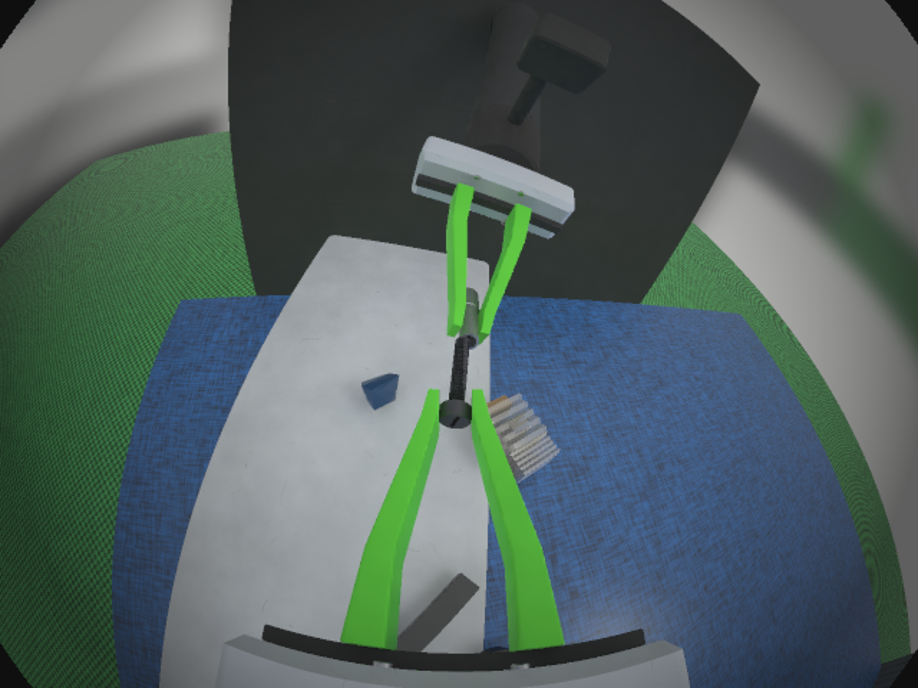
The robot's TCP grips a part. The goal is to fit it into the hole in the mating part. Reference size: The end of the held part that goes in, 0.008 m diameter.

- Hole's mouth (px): [468, 341]
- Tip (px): [462, 341]
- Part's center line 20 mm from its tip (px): [459, 370]
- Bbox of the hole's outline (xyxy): [461, 335, 476, 347]
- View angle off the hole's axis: 36°
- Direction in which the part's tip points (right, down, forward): [0.08, -0.75, 0.66]
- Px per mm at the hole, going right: 1.8
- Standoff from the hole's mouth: 2 mm
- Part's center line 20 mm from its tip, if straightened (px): [462, 365]
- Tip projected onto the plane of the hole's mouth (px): [462, 339]
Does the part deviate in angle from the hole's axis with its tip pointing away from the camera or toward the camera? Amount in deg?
12° toward
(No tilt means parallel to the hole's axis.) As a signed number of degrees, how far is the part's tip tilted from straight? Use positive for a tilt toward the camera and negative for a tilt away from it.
+12°
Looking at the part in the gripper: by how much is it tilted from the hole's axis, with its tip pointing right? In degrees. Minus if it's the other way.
4
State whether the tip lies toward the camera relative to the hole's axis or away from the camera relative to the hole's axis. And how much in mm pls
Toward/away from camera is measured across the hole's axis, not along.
2 mm toward
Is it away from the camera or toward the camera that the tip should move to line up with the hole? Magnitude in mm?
2 mm away
